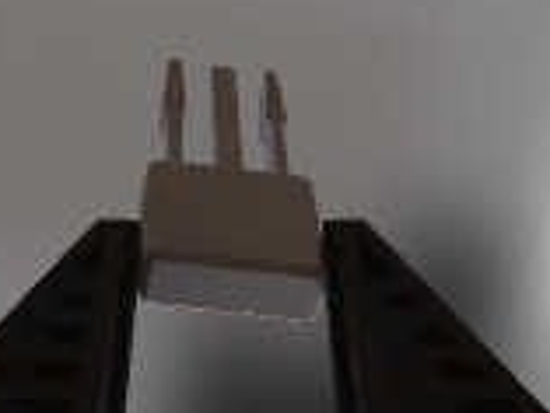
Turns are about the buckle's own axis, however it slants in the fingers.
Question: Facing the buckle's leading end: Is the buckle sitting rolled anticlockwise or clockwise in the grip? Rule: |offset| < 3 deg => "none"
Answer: anticlockwise
